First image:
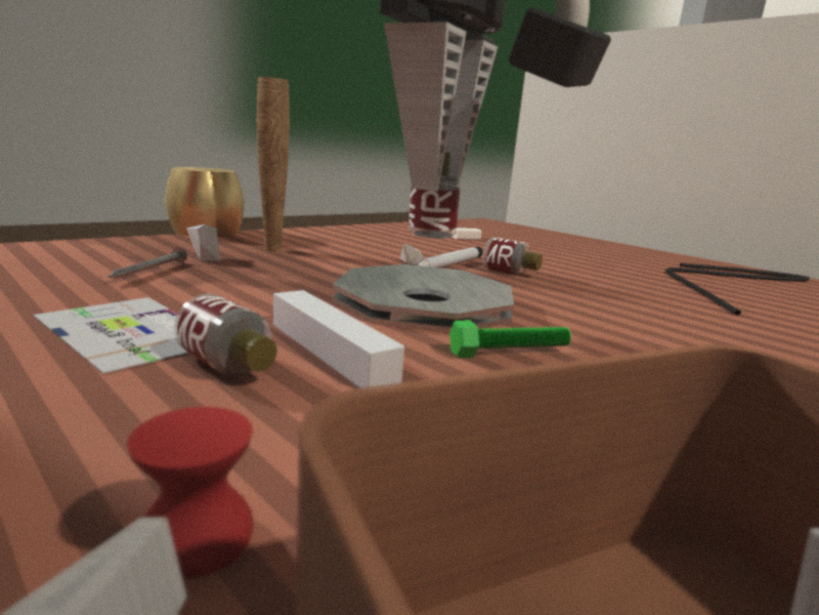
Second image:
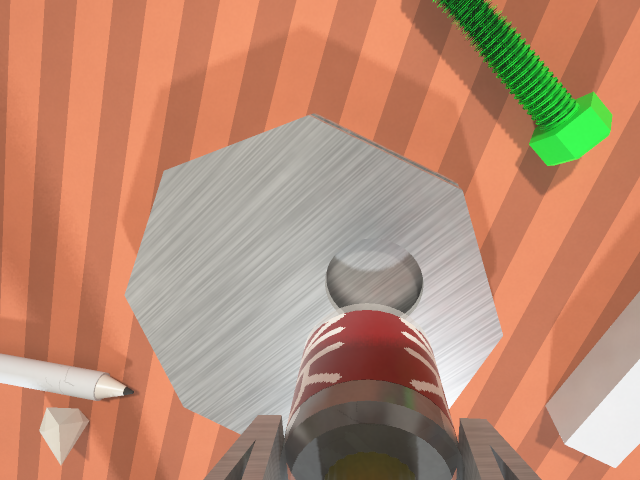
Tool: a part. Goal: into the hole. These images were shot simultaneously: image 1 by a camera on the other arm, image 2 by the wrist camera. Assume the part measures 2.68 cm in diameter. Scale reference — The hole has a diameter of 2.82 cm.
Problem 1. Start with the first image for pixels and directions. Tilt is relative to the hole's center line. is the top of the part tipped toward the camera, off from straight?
yes

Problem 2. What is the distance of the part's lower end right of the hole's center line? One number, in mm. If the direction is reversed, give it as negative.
0
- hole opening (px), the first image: (427, 294)
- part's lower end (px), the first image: (432, 234)
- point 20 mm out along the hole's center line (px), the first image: (430, 261)
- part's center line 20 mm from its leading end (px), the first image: (434, 198)
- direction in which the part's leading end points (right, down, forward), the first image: [-0.05, 0.94, 0.35]
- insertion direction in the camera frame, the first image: [-0.08, 0.95, 0.29]
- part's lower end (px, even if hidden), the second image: (367, 355)
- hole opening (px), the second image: (373, 284)
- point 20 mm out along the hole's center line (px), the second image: (370, 319)
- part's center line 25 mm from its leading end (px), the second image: (369, 446)
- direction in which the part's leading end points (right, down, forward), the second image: [0.09, -0.32, 0.94]
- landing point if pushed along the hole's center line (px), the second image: (372, 285)
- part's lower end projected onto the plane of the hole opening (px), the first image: (426, 294)
